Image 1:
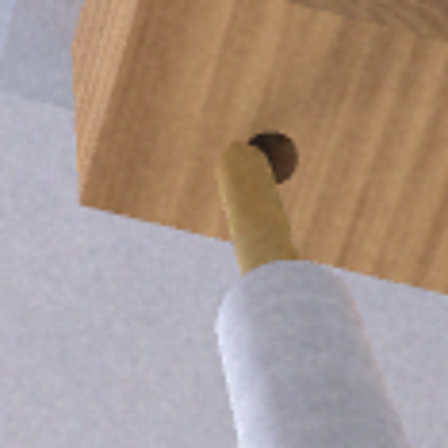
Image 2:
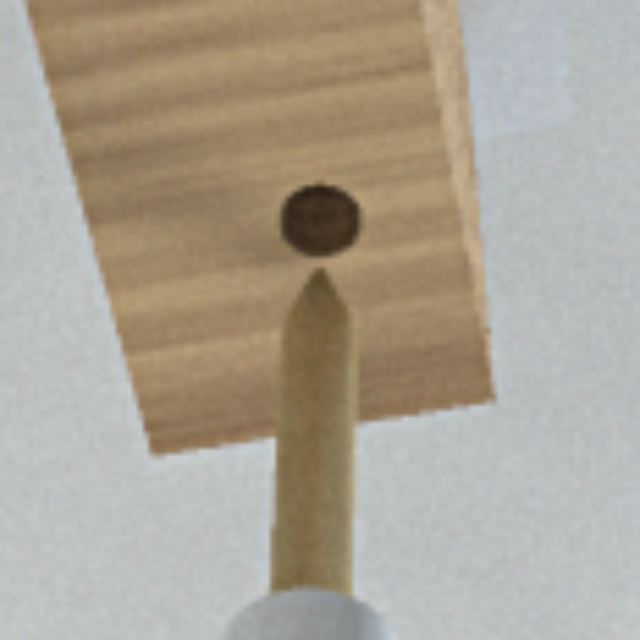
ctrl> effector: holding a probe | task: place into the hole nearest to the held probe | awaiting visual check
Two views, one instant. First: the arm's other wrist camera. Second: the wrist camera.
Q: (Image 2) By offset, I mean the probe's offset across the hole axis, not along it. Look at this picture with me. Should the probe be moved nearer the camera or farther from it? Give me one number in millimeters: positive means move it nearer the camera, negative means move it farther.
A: +3.5 mm
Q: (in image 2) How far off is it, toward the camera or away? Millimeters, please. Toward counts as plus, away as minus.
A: -3.5 mm
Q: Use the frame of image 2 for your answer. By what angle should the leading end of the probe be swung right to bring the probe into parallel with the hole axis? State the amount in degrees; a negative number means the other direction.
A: -1
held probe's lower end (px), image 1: x=235, y=143
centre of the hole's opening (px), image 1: x=269, y=159
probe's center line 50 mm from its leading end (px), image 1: x=308, y=395
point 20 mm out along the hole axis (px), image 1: x=298, y=247
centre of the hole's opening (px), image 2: x=320, y=221
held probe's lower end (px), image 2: x=320, y=271
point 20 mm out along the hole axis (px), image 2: x=321, y=398
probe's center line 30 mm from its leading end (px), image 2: x=312, y=558
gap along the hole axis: 0.2 mm
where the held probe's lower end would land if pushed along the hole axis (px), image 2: x=320, y=270
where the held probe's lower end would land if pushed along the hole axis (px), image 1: x=234, y=143
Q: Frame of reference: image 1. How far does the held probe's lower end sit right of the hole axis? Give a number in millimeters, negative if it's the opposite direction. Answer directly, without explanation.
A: -2.5
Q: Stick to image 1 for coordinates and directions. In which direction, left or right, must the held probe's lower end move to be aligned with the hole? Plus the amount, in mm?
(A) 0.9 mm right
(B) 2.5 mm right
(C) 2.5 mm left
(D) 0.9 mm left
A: B
